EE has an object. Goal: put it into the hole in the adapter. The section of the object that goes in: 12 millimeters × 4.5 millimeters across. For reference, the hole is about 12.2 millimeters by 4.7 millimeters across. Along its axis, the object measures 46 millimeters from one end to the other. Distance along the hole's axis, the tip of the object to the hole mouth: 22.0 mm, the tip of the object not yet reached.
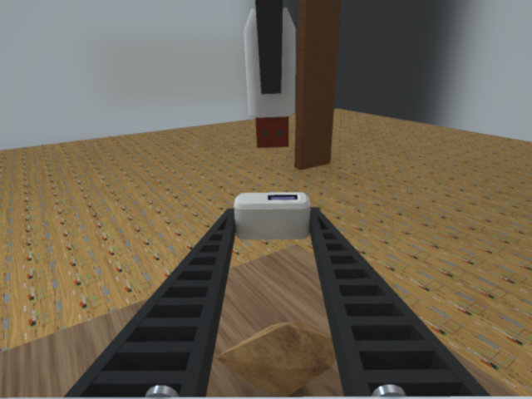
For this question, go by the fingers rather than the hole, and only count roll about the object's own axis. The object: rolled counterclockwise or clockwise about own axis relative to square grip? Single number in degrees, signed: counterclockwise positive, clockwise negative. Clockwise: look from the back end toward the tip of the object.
0
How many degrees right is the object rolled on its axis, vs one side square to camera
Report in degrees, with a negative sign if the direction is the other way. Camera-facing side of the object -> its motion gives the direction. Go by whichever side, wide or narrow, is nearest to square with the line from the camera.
1
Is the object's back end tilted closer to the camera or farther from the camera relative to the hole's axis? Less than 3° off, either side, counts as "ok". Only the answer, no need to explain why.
ok
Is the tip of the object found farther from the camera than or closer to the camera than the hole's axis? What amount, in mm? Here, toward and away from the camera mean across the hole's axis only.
farther, 0.1 mm
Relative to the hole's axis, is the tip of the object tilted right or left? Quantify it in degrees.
right, 1°
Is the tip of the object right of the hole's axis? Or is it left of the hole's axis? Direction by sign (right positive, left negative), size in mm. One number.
-3.9
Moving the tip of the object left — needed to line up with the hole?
no
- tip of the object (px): [272, 145]
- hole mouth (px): [282, 197]
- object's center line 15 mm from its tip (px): [271, 105]
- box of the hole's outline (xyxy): [267, 194, 298, 200]
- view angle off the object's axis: 70°
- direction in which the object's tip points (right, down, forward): [0.04, 0.88, 0.48]
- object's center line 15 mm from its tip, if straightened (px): [272, 105]
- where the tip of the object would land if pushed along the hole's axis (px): [273, 197]
